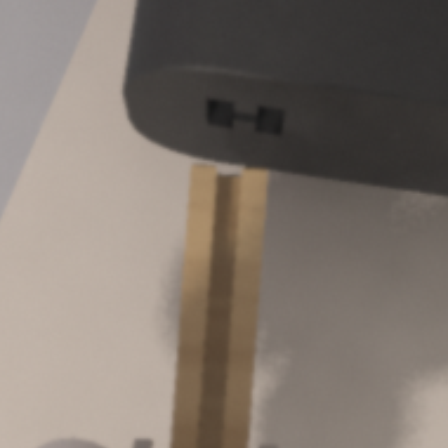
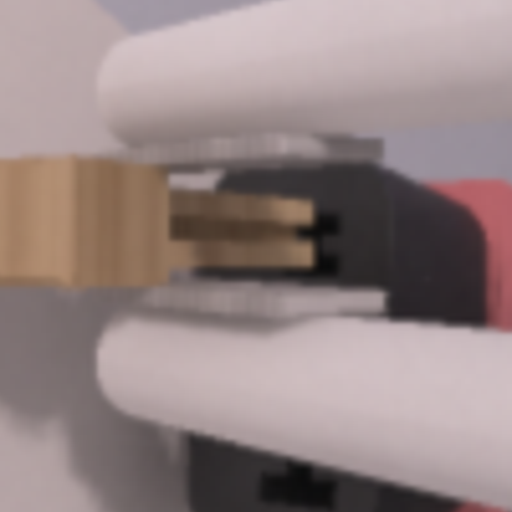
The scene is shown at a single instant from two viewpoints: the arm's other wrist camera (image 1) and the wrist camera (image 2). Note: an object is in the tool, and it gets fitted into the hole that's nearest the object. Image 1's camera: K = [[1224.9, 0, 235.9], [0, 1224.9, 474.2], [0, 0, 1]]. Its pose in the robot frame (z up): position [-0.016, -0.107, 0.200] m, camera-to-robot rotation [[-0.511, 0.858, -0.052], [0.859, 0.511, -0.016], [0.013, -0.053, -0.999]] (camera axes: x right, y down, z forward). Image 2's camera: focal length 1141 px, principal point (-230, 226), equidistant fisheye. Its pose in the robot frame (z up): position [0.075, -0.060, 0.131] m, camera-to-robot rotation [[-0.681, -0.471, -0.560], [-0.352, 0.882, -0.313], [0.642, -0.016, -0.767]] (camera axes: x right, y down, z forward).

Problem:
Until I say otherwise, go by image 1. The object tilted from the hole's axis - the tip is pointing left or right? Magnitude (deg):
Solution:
Left, 4 deg

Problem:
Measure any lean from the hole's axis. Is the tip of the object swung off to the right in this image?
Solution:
No.

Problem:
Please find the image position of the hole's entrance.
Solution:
(245, 117)

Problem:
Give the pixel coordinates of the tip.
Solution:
(228, 177)

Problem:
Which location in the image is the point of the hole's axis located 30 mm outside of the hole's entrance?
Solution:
(204, 386)

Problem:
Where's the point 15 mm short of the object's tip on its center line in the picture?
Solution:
(219, 310)

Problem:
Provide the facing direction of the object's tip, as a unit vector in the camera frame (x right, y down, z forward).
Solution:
[0.07, -0.99, 0.08]

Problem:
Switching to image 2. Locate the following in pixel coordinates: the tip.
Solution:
(285, 234)

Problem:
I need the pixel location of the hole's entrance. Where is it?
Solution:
(312, 244)

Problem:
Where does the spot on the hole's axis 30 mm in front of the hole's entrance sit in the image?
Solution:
(213, 222)

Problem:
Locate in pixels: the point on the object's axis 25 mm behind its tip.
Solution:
(202, 230)

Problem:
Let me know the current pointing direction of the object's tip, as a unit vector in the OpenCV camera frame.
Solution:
[0.75, 0.02, 0.66]

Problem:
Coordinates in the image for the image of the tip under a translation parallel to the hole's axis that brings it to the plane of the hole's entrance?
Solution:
(303, 238)

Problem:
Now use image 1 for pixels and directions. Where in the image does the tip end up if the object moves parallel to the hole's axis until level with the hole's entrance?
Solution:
(237, 120)
